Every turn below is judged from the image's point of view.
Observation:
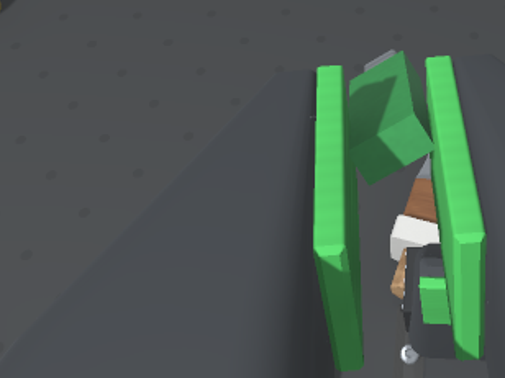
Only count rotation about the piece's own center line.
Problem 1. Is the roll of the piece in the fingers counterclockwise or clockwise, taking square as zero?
Counterclockwise
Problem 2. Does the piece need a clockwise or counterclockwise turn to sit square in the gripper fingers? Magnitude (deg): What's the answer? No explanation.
Clockwise, 26 degrees
